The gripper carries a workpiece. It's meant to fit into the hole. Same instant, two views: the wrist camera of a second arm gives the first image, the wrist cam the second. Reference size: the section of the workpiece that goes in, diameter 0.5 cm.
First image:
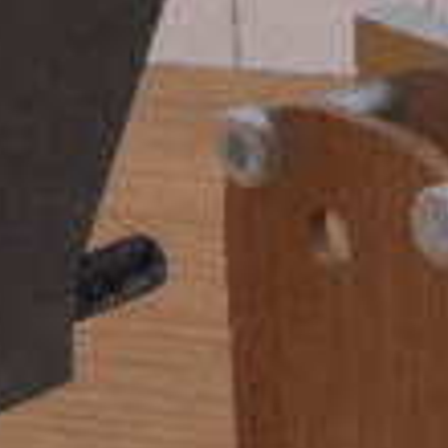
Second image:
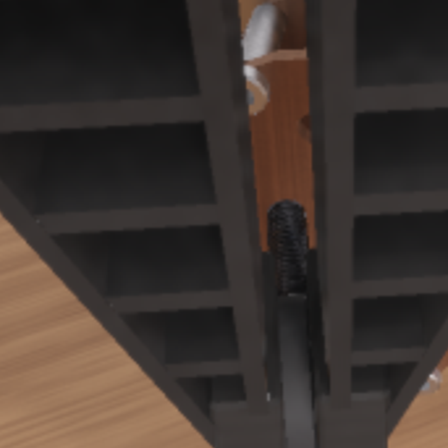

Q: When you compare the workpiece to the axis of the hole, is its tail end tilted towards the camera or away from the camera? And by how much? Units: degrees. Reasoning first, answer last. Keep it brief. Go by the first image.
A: Leading end at (145, 261)
10 mm back along its center line: (65, 294)
If it were straight, that would be at (43, 294)
The difference has a component of 17.2 px towards the camera
At about 6.44 px/mm, that's 17.2 / 6.44 = 2.7 mm
Its tail end leans asin(2.7 / 10) = 16° that way, so its leading end points away from the camera
Answer: Towards, 16°
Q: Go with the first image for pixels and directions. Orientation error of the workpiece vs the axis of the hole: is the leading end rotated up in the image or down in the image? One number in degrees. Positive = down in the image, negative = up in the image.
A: -3
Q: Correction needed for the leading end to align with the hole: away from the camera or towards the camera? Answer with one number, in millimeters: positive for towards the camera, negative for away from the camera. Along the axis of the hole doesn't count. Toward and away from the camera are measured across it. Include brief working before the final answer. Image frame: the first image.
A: The first image: leading end at (145, 261), hole at (328, 238)
The second image: leading end at (286, 213), hole at (317, 129)
Let g be the gap along the axis, d the offset away from the first image's camera, and s the offset downward in the first image
s ≈ -2.9 mm
In the first image it looks 14.7 mm out along the axis: 0.82 g + 0.57 d = 14.7
In the second image it looks -0.7 mm across the axis (right is positive): -0.76 d + 0.65 s = -0.7
Solving: g = 19.0 mm, d = -1.6 mm
Answer: -1.6
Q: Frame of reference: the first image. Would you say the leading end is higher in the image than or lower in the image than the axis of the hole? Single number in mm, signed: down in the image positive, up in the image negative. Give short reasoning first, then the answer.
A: Leading end at (145, 261), hole at (328, 238)
Gap along the axis ≈ 19.1 mm
Pushed straight in, it lands at (327, 203)
Its miss has a component of 33.9 px up in the image
Scale that way ≈ 11.73 px/mm
Offset = 33.9 / 11.73 = 2.9 mm
Answer: -2.9
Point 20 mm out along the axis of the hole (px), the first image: (137, 301)
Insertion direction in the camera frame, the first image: [0.72, -0.29, 0.63]
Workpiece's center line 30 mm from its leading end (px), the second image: (299, 409)
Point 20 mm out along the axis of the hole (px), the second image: (285, 237)
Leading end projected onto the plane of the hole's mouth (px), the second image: (317, 110)
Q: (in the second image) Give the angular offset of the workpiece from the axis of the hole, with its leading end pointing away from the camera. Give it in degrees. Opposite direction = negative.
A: 8
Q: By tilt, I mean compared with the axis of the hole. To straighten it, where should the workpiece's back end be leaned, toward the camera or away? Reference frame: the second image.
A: It should be leaned away from the camera.
